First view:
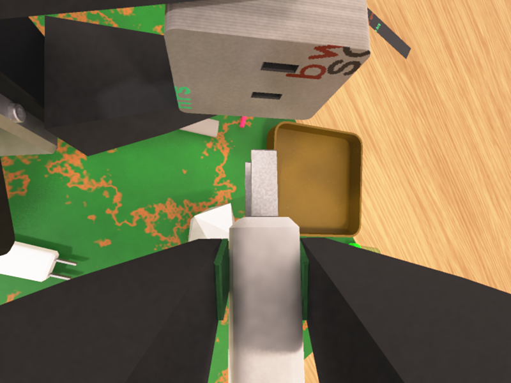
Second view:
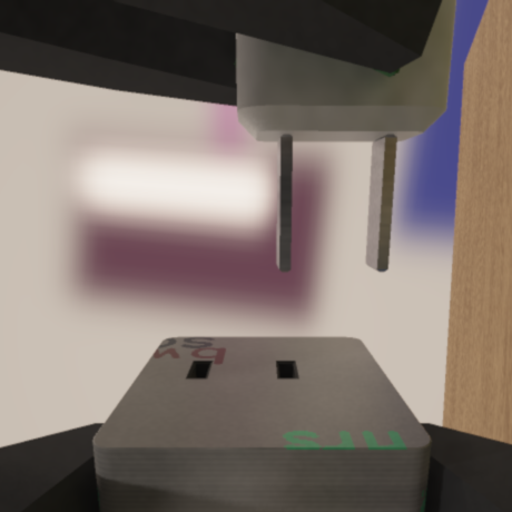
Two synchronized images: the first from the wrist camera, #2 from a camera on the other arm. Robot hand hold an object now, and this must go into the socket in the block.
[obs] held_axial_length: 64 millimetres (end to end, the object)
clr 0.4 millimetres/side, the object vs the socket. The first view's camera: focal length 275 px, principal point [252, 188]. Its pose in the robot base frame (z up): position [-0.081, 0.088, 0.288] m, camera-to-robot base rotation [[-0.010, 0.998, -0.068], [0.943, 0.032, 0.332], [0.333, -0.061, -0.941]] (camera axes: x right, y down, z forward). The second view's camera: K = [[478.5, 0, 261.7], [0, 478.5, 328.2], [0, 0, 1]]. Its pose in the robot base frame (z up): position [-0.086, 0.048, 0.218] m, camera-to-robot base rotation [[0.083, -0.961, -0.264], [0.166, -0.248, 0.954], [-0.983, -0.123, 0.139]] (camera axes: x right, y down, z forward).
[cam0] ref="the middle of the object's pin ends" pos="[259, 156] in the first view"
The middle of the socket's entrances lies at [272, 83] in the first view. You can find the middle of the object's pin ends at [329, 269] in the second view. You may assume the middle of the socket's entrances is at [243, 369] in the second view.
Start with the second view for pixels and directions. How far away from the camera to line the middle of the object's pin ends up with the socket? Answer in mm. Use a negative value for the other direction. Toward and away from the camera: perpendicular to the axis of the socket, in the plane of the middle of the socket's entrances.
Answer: 0

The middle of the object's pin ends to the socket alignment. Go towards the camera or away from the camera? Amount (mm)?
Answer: 0 mm

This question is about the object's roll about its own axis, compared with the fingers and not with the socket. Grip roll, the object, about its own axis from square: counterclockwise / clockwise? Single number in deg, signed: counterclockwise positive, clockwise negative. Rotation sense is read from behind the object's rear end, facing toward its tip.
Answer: -10

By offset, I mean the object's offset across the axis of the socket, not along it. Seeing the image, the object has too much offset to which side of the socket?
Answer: The right

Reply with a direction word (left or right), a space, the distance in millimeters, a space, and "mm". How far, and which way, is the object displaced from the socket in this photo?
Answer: right 12 mm

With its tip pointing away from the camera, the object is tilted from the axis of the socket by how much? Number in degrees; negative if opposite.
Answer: 0

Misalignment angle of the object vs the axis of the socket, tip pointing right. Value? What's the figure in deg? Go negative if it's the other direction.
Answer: 0
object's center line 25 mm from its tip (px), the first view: [260, 250]
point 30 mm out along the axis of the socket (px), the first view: [275, 209]
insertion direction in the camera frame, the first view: [-0.01, -0.99, 0.15]
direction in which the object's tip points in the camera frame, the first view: [-0.01, -0.99, 0.15]
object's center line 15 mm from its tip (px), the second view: [334, 152]
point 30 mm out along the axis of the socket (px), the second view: [241, 151]
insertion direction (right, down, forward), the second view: [0.00, 0.97, 0.26]
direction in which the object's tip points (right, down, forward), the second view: [0.00, 0.97, 0.26]
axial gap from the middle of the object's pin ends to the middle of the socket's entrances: 15 mm
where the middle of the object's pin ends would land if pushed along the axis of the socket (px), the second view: [326, 371]
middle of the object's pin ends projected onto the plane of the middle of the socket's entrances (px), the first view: [258, 105]

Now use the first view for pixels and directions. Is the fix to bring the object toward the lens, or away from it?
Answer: Toward the lens, 11 mm.

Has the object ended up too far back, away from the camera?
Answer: Yes
